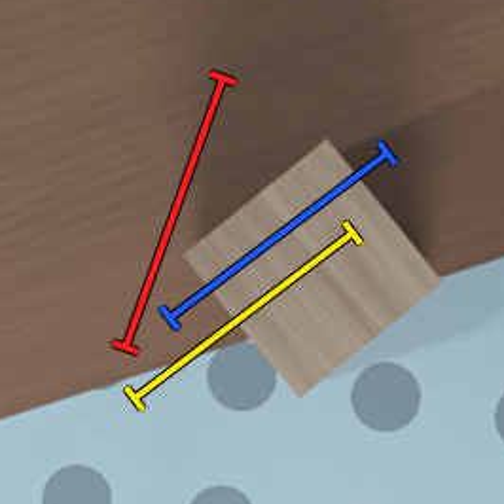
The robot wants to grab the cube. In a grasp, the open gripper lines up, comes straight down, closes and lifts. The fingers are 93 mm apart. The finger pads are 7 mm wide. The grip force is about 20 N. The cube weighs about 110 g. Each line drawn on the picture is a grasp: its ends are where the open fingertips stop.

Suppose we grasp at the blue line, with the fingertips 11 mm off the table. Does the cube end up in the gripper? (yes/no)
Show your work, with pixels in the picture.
Open fingertips: (169, 318) and (387, 153)
Way in: clear.
The fingers overlap it by 46 mm from their tips.
Width at the pads: 57 mm
Once gripped, the pads press on it head-on.
Weight: about 110 g
Center of mass: (313, 270), 17 mm horizontally from the middle of where it's gripped
The pads can hold that.
Answer: yes
